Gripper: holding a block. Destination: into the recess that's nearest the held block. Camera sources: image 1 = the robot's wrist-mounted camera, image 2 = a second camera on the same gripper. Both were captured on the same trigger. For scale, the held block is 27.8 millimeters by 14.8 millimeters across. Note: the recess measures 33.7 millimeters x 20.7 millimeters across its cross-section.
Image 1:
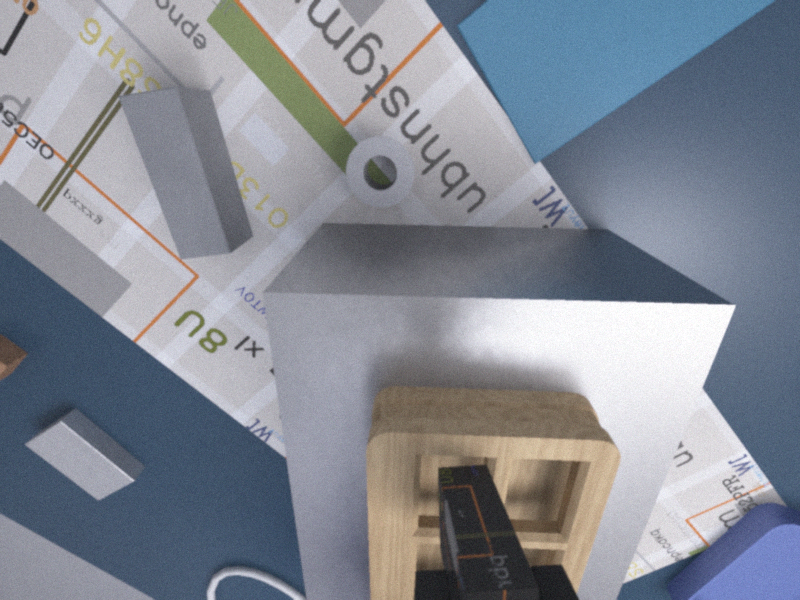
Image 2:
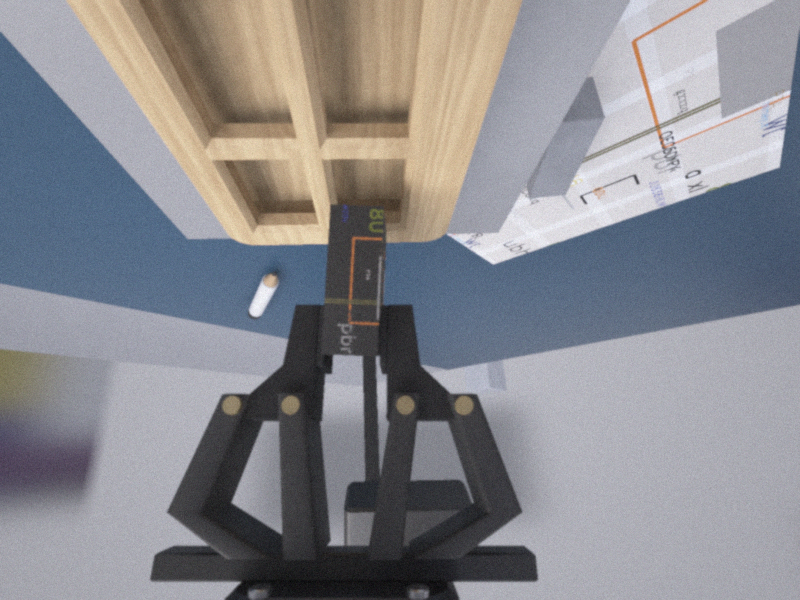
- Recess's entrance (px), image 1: (451, 499)
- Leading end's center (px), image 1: (462, 506)
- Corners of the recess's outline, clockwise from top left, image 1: (421, 459), (489, 462), (479, 535), (417, 532)
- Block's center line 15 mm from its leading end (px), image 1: (473, 545)
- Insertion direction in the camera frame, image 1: [0.04, -0.42, 0.91]
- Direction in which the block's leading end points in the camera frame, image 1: [-0.04, -0.20, 0.98]
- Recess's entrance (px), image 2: (369, 200)
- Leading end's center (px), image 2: (361, 221)
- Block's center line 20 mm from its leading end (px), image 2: (358, 284)
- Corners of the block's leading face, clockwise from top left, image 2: (330, 204), (383, 206), (386, 234), (344, 232)
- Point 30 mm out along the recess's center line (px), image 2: (372, 291)
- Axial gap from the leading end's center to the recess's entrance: 5.1 mm
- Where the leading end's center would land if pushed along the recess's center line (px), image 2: (361, 206)
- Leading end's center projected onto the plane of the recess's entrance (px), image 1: (461, 492)
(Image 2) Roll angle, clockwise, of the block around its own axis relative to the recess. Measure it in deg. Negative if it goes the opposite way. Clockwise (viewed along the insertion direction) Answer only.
-3
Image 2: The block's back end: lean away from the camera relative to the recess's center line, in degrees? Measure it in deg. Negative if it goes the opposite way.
14
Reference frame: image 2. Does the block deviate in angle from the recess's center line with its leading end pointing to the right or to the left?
Right
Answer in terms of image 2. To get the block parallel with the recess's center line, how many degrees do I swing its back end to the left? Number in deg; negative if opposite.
-4
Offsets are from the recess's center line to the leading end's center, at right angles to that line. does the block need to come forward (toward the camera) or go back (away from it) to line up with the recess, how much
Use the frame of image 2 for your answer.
forward, 3.5 mm
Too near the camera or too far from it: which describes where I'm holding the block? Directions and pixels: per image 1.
Too near the camera.
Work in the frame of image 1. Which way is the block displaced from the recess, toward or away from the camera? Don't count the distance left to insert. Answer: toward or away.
toward
